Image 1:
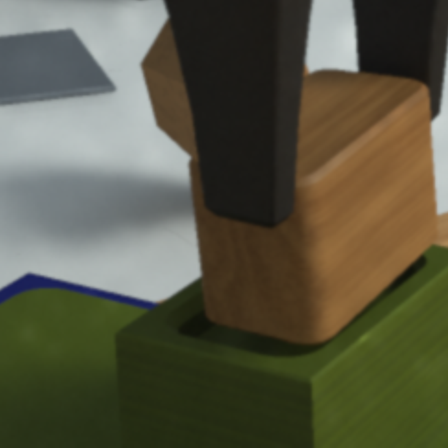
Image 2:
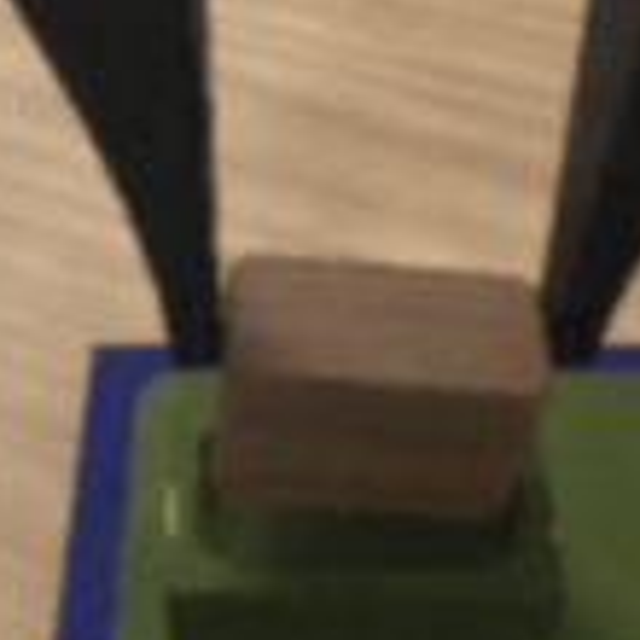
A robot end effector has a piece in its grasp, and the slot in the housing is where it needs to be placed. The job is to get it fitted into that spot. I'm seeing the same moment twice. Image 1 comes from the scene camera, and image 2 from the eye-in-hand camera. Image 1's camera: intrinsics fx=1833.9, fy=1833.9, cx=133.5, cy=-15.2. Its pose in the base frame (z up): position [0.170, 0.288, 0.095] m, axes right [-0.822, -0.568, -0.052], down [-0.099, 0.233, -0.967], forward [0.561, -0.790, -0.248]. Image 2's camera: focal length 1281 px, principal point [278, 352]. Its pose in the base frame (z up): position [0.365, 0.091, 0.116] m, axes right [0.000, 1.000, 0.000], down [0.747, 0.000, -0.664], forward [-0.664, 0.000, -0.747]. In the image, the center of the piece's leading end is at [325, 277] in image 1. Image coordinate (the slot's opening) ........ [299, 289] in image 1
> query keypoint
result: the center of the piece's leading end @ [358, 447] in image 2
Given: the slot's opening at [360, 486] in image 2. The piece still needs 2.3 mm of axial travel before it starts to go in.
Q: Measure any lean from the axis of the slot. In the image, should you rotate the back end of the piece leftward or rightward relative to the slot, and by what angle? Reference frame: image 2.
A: Leftward, 5°

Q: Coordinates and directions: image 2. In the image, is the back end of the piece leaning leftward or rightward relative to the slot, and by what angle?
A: Rightward, 5°

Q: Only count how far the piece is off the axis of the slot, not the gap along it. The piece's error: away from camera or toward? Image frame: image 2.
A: Away from the camera.

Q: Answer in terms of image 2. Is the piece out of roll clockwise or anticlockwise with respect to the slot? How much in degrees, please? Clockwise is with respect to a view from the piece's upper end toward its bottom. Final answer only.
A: Clockwise, 1 degree

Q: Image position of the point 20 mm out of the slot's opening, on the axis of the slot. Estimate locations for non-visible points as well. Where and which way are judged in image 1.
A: [294, 140]

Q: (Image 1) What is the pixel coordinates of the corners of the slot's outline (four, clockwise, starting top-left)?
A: [164, 324], [301, 230], [425, 255], [297, 357]

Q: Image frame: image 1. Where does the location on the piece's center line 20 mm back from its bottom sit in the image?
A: [312, 131]

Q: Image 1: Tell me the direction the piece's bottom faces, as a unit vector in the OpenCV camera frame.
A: [0.12, 0.94, 0.31]

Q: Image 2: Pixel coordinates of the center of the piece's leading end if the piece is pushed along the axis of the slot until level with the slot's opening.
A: [357, 460]

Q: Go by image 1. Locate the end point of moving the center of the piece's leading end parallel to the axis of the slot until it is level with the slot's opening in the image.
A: [326, 294]
